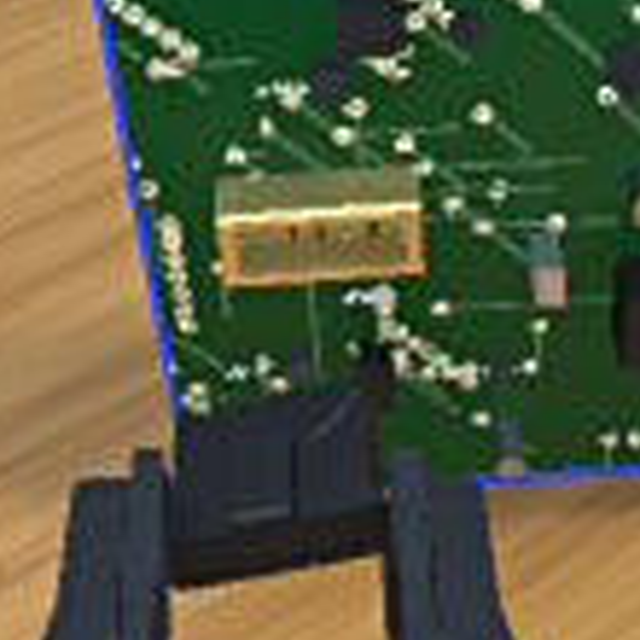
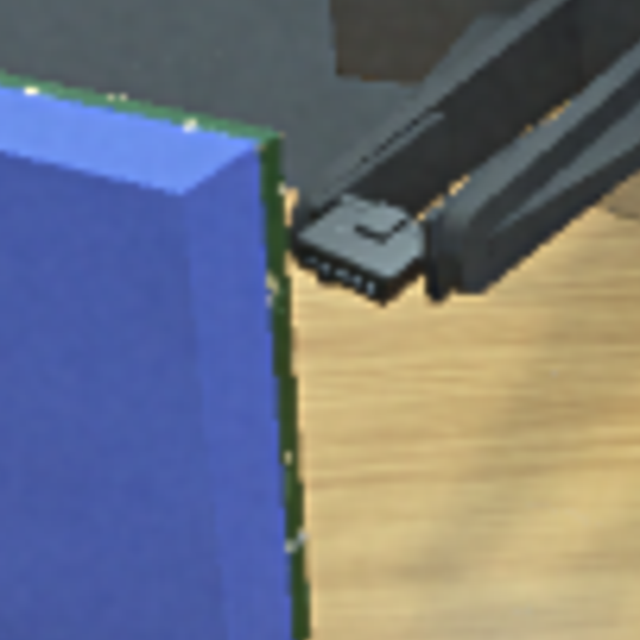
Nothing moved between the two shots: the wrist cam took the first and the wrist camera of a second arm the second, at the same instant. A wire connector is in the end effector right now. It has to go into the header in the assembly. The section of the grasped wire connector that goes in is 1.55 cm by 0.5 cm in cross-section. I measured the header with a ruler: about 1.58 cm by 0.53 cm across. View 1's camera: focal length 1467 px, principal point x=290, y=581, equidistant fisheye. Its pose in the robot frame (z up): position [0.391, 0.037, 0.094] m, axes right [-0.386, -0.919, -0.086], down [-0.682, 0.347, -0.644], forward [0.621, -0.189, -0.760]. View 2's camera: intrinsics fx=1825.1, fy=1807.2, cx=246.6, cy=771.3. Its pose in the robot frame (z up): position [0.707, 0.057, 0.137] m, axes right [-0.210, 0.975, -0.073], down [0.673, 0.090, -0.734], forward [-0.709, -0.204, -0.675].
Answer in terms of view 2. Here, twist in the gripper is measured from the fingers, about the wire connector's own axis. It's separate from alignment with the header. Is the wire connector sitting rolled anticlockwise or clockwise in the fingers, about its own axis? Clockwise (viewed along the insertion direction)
Anticlockwise
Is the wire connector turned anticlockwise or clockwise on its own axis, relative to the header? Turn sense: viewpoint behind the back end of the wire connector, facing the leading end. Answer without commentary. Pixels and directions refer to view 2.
Anticlockwise
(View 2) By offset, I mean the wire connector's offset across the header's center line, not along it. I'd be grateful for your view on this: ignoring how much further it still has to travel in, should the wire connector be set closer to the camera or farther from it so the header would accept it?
farther
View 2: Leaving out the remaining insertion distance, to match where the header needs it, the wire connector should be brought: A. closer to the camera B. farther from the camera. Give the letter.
B
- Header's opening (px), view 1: x=321, y=248
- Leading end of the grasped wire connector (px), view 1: x=276, y=416
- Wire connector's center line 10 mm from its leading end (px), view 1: x=276, y=507
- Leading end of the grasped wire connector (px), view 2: x=340, y=272
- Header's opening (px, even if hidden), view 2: x=222, y=348
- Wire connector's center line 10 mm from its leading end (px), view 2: x=377, y=243
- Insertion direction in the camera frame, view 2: [-0.57, 0.59, -0.58]
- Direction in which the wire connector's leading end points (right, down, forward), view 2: [-0.57, 0.59, -0.58]
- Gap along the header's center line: 23.6 mm
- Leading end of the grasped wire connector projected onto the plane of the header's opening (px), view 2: x=246, y=347
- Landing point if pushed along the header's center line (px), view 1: x=276, y=241
